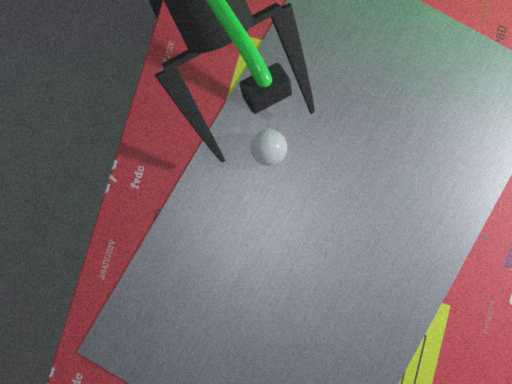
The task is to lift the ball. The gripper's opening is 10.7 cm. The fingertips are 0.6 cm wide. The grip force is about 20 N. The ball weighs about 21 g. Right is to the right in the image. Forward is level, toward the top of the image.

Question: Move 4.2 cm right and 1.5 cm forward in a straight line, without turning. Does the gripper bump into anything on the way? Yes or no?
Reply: Yes
